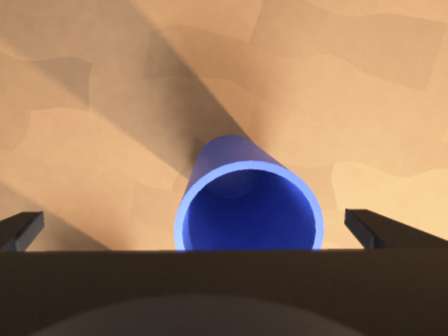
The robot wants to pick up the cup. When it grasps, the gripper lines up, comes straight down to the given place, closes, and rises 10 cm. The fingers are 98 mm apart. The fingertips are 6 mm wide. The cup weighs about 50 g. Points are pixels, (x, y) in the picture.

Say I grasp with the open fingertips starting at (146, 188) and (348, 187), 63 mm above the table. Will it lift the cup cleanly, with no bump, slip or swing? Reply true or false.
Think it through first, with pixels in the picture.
Way in: clear.
The fingers overlap it by 24 mm from their tips.
Width at the pads: 59 mm
Once gripped, the pads press on it about 20° from head-on.
Weight: about 50 g
Center of mass: (237, 193), 11 mm horizontally from the middle of where it's gripped
The pads can hold that.
Answer: true
